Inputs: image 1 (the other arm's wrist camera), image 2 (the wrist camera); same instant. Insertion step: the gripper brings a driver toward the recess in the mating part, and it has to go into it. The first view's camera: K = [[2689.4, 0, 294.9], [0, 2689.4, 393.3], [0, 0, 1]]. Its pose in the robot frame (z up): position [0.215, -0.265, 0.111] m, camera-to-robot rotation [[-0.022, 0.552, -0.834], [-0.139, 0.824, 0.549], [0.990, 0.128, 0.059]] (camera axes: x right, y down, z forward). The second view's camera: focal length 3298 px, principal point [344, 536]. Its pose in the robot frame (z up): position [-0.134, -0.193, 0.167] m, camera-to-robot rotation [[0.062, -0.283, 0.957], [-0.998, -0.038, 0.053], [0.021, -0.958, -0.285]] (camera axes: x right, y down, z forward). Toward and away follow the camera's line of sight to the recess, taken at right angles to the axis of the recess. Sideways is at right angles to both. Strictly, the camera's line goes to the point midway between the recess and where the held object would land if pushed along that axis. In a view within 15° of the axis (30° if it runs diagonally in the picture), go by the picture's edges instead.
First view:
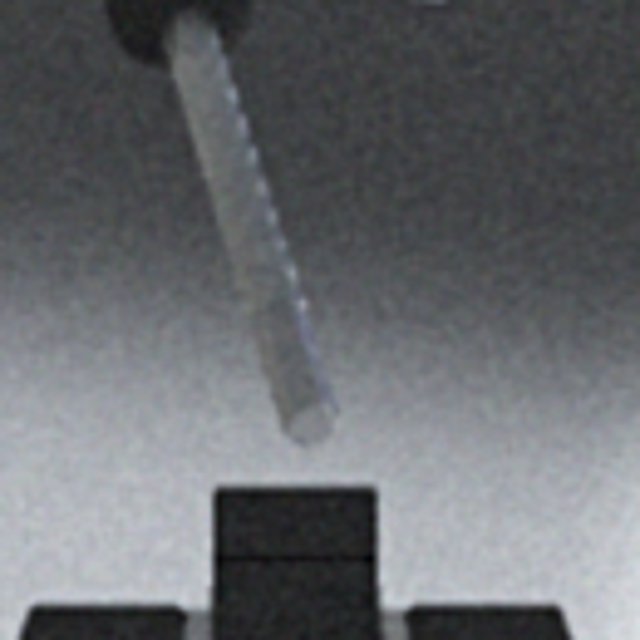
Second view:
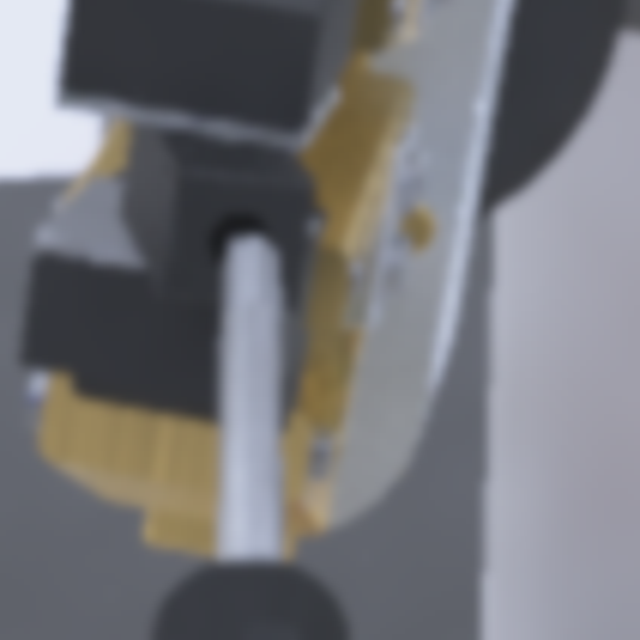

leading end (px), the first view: [313, 427]
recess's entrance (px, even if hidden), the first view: [295, 535]
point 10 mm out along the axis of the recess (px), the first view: [295, 407]
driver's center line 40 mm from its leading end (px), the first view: [199, 65]
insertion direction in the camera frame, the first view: [0.00, 0.74, -0.67]
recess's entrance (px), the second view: [239, 241]
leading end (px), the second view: [251, 260]
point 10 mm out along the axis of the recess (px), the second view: [262, 280]
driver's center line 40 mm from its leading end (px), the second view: [250, 570]
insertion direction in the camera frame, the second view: [-0.18, -0.34, 0.92]
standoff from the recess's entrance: 9.0 mm
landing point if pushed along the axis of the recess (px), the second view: [230, 225]
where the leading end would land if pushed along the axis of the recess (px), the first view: [313, 544]

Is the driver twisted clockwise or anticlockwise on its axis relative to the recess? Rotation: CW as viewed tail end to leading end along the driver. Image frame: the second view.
anticlockwise

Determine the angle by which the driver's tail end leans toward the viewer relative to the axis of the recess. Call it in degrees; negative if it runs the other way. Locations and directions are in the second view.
-5

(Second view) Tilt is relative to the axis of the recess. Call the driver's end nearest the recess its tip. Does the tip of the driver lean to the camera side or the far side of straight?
It leans to the camera side, by 5°.

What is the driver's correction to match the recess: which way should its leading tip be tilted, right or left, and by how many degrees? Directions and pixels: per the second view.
Left, 13 degrees

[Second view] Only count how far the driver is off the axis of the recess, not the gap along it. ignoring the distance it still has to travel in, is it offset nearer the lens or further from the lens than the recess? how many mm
nearer the lens, 1.3 mm

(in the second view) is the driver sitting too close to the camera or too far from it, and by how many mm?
too close to the camera, 1.3 mm
